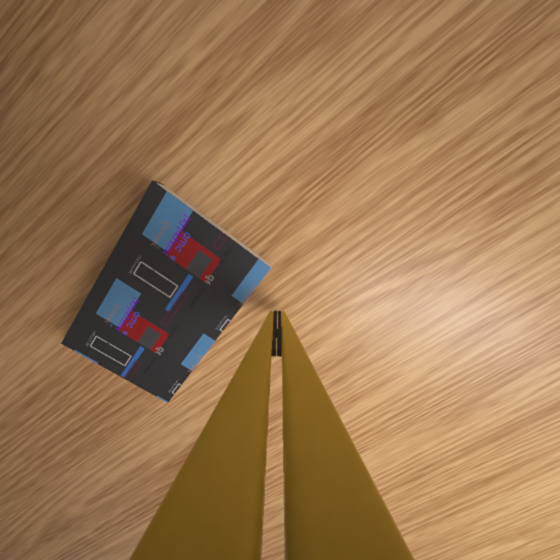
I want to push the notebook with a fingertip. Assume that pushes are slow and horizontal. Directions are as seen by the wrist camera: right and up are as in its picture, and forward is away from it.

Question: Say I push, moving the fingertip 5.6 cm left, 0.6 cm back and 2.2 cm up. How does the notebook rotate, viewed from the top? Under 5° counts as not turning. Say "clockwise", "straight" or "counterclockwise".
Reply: counterclockwise

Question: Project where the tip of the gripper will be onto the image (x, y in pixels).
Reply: [192, 281]

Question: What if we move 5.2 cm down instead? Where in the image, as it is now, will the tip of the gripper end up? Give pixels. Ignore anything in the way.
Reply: [277, 389]

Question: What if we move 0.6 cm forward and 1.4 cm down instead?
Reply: [277, 331]
